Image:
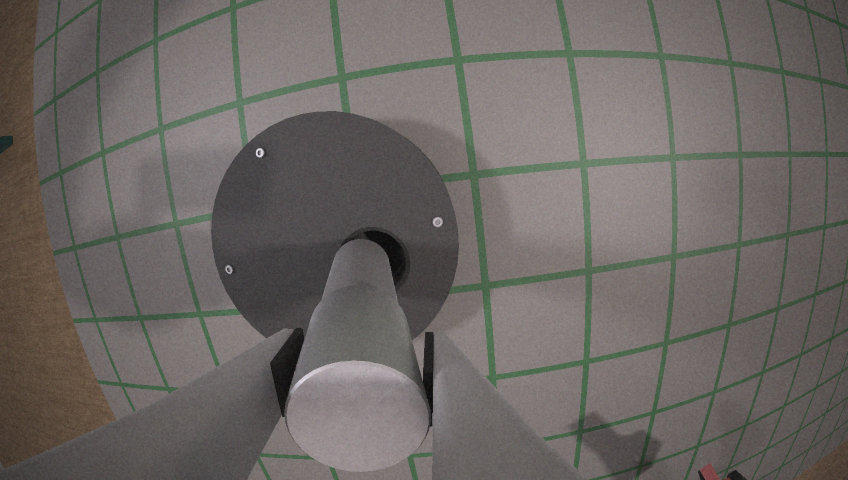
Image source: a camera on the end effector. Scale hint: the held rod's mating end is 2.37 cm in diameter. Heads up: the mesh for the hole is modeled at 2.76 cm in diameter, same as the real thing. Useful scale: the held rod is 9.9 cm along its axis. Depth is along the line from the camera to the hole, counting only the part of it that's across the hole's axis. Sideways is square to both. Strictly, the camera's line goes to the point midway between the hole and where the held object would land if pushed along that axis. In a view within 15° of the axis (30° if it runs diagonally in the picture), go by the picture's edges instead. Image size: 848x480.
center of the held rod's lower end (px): [361, 266]
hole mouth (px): [373, 263]
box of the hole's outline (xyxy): [341, 231, 405, 293]
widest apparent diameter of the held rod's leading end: 56 px
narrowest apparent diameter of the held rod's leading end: 54 px
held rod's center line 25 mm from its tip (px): [360, 286]
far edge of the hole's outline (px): [358, 288]
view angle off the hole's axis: 19°
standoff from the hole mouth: 4 mm
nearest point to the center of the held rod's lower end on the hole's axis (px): [371, 266]

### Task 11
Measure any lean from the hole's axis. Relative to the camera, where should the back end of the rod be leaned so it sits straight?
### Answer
Away from the camera

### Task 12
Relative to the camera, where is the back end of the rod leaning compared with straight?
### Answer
Toward the camera

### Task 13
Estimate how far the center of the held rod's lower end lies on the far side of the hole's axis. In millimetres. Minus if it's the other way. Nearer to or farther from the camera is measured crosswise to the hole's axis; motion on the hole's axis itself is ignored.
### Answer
+3

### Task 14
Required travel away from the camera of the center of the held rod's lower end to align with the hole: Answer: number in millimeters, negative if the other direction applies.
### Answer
-3

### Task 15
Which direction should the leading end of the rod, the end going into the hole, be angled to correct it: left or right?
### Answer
right

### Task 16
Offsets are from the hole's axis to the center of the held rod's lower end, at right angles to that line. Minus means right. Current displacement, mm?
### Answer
4 mm
